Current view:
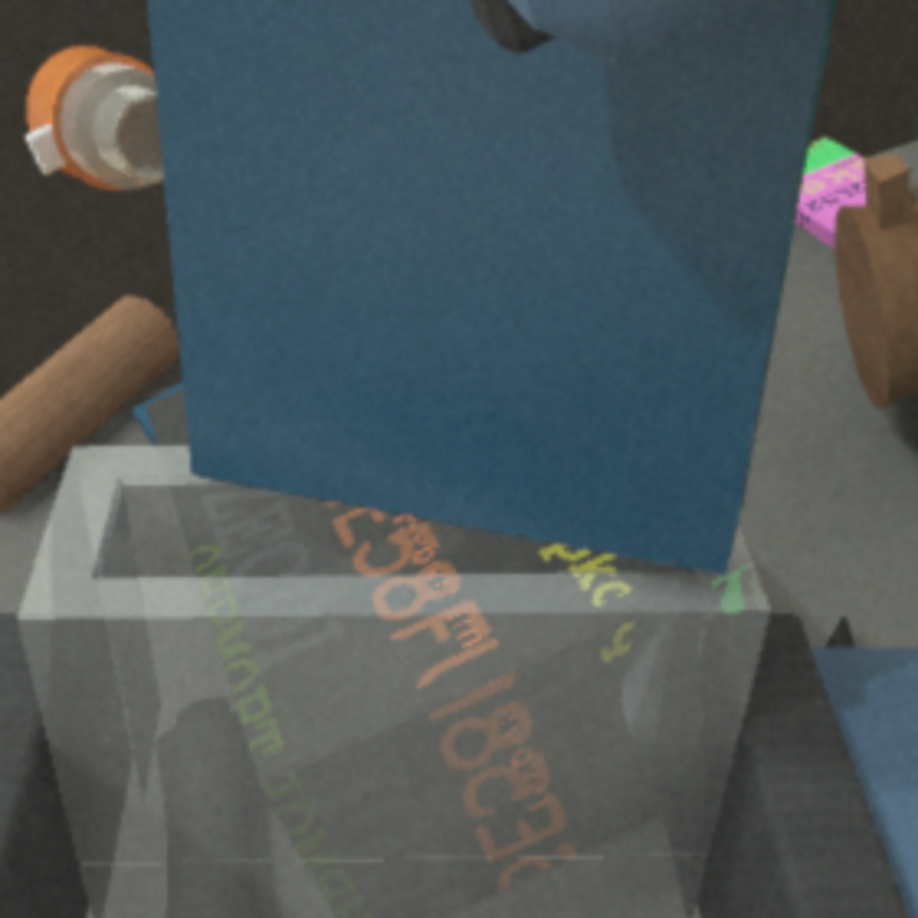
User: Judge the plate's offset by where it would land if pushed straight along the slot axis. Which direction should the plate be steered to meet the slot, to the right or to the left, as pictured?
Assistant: It should be steered to the left.
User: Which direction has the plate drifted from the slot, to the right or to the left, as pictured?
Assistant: It has drifted to the right.
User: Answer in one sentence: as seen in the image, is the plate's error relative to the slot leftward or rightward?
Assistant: Its error is rightward.
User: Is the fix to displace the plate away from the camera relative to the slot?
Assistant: No
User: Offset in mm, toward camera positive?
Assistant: -1 mm
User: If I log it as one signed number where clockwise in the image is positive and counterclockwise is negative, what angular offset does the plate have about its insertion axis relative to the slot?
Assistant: 21°
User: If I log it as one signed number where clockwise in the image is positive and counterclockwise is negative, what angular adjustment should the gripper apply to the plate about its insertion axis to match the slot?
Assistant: -21°
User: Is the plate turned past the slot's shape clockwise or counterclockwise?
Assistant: clockwise
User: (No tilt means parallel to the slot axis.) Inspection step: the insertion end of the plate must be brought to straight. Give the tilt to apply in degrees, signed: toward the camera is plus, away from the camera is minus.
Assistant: -6°
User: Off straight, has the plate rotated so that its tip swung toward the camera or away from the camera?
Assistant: Toward the camera
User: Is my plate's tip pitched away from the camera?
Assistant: No.
